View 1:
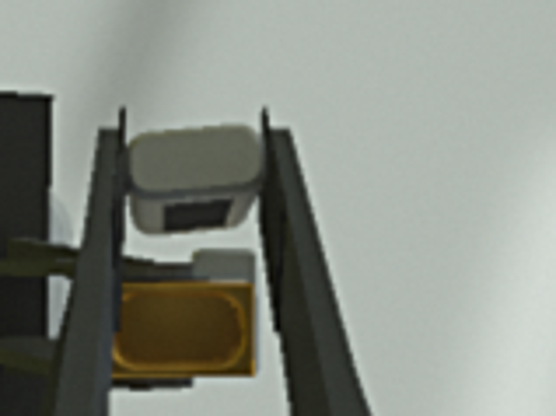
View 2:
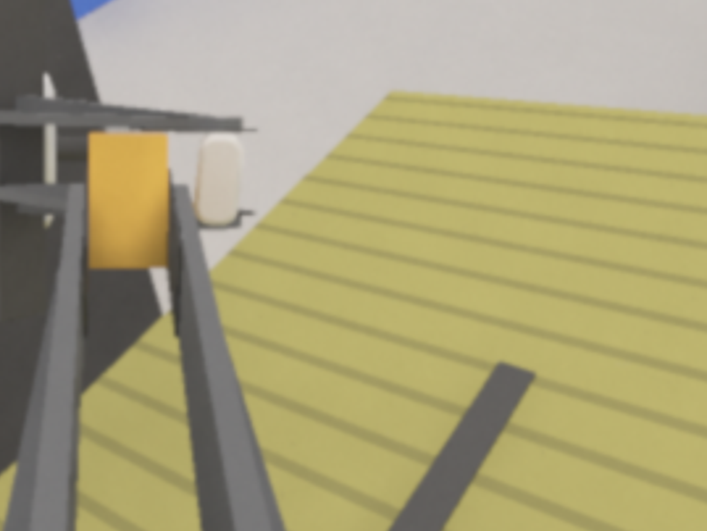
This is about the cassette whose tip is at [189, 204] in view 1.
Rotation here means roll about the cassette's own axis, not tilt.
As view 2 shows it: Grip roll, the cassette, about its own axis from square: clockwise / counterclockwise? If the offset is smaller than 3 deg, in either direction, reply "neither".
clockwise
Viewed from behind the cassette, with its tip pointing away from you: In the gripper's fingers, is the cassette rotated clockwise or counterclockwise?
counterclockwise
